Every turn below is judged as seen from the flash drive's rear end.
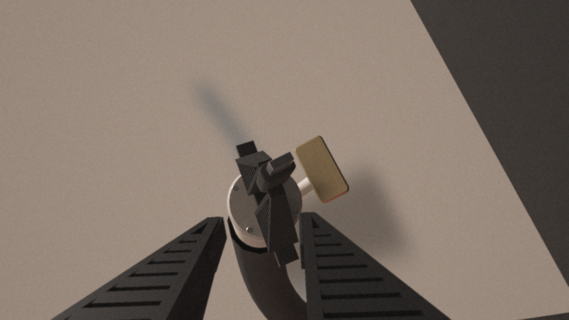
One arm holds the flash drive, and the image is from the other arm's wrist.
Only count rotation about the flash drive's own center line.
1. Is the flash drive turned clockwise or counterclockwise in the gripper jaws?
clockwise
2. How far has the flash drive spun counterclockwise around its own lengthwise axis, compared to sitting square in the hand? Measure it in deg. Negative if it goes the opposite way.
-8
